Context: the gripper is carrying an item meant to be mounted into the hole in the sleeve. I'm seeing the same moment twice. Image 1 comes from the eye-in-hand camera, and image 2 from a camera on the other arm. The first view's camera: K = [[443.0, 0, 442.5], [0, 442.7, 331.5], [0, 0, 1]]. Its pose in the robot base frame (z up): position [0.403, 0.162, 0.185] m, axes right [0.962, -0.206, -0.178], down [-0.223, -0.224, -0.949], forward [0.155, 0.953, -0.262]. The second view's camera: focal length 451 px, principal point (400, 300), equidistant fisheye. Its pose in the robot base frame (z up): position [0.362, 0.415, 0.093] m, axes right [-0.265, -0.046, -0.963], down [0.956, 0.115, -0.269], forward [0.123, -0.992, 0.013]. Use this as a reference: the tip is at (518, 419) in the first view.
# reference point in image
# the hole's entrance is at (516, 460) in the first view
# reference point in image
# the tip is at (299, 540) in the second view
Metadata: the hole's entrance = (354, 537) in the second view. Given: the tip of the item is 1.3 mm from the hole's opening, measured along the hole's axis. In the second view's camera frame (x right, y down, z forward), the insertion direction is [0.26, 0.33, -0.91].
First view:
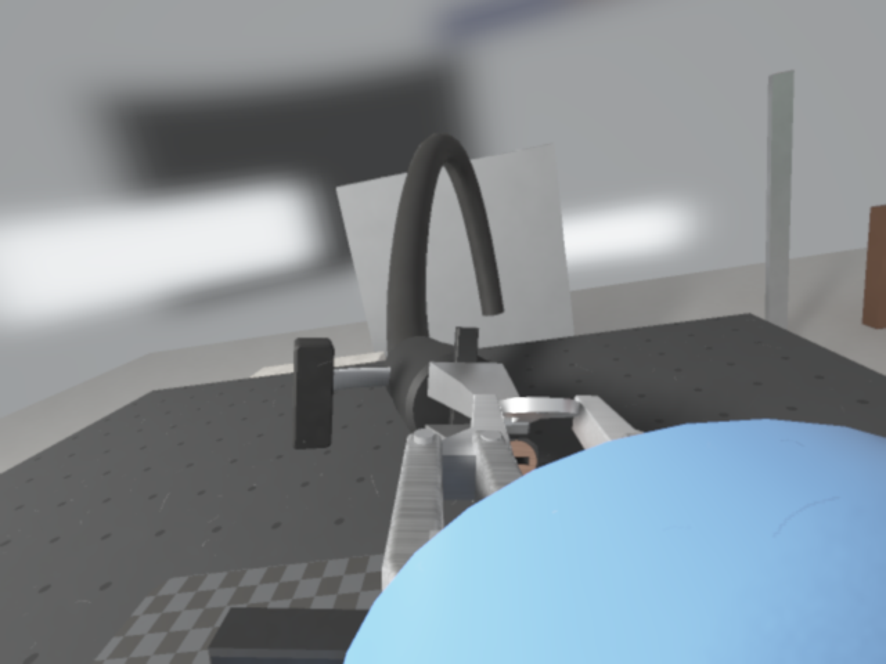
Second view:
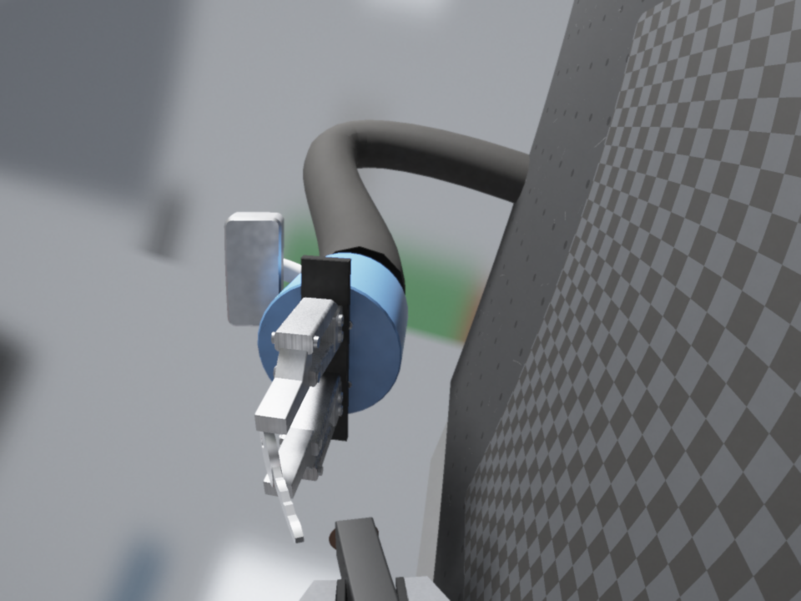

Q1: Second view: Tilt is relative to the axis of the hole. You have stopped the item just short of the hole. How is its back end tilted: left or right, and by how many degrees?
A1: Left, 10°
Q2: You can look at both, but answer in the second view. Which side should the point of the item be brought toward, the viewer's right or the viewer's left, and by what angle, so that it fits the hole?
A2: The viewer's left, 10°
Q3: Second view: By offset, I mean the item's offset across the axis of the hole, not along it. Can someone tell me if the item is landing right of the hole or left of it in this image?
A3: It's landing left of it.
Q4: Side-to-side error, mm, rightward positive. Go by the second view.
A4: -15.7 mm
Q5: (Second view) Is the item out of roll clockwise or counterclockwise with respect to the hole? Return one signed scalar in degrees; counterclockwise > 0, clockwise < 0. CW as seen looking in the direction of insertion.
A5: 0
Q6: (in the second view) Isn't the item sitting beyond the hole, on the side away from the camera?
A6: No
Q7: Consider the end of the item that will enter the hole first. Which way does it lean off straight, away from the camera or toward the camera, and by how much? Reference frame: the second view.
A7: Away from the camera, 2°
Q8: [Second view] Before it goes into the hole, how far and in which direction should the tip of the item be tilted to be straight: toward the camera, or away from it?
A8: 2° toward the camera
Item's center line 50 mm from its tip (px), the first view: (543, 405)
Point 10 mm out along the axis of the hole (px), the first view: (521, 466)
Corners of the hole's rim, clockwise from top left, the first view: (504, 456), (529, 456), (529, 465), (504, 464)
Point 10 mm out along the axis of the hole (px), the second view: (348, 513)
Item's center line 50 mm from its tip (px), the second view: (265, 439)
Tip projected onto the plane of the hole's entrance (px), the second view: (300, 543)
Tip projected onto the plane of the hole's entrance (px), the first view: (517, 418)
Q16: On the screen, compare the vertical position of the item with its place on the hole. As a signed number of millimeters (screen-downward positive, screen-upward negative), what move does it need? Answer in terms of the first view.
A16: +15.7 mm
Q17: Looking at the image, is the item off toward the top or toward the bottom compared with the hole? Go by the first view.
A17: It's off toward the top of the image.
